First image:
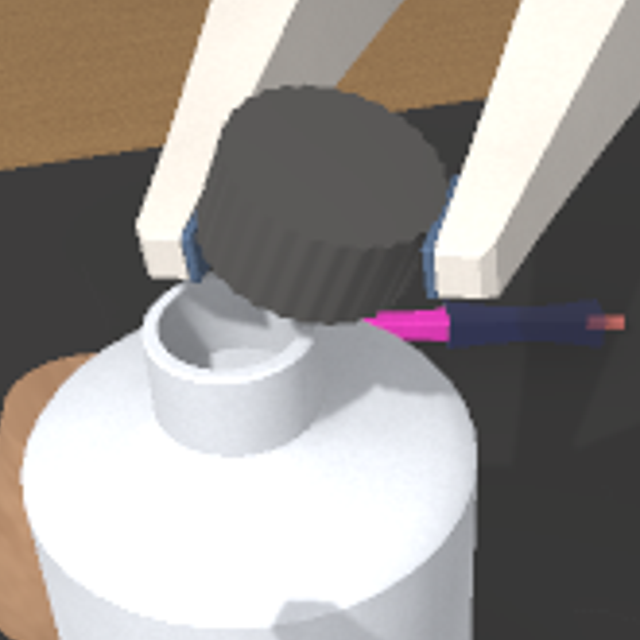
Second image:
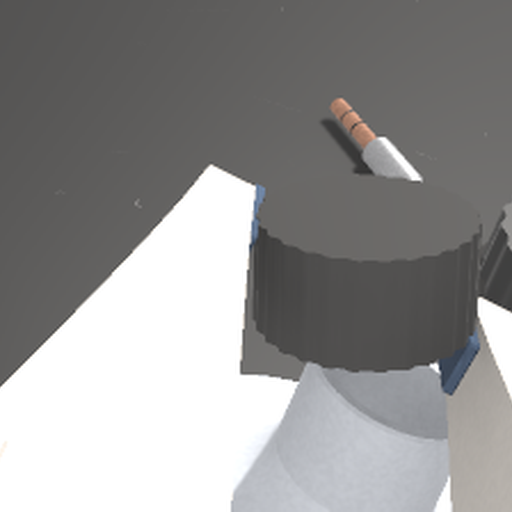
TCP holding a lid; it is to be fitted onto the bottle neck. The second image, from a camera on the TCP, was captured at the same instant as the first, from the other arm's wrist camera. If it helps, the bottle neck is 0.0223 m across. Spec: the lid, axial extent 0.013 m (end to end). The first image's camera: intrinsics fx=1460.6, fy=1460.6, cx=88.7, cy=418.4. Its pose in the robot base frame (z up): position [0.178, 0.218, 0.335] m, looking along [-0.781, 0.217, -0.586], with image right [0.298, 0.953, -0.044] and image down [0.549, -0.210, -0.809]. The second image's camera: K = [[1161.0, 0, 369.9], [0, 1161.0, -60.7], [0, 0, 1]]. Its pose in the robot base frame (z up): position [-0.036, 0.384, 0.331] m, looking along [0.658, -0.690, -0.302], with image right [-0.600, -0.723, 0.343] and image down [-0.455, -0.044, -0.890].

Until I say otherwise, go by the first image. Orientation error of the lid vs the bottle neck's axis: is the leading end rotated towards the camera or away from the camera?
Away
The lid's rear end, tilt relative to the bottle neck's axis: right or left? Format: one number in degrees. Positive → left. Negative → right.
-19
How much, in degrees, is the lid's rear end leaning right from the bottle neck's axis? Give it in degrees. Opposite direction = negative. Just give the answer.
19
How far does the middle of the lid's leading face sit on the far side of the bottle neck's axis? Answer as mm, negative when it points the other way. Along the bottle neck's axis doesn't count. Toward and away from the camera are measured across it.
2.1
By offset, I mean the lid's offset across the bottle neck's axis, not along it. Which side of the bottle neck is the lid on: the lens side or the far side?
the far side
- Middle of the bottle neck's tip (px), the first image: [229, 321]
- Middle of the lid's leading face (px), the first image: [303, 241]
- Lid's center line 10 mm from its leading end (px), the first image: [327, 181]
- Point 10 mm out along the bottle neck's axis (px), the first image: [222, 257]
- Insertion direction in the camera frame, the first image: [0.15, 0.73, 0.67]
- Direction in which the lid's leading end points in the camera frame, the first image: [-0.17, 0.60, 0.78]
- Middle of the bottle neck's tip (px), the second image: [394, 381]
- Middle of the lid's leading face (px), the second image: [364, 314]
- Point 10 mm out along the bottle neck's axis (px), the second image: [425, 314]
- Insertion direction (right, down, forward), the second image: [-0.39, 0.91, 0.15]
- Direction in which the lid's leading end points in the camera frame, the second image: [-0.04, 0.99, 0.15]
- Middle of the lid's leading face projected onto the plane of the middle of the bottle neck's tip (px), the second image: [333, 383]
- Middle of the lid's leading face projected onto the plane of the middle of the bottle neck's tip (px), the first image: [307, 303]
